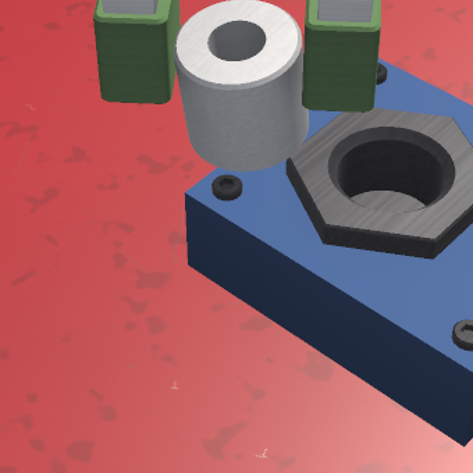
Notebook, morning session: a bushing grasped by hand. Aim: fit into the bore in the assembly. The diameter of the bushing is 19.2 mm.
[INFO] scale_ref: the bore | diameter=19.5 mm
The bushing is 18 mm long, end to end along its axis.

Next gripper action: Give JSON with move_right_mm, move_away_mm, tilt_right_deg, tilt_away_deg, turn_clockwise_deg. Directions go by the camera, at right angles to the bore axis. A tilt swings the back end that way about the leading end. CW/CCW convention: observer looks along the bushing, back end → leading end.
{"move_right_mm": 24.3, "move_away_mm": 19.6, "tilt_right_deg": 5, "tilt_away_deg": 6, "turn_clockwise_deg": 0}
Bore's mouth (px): (391,168)
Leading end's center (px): (248,125)
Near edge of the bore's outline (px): (391,205)
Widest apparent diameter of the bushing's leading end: 121 px
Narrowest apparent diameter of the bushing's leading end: 88 px
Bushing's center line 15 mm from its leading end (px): (239,57)
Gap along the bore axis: 25.6 mm
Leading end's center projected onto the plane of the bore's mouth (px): (248,238)
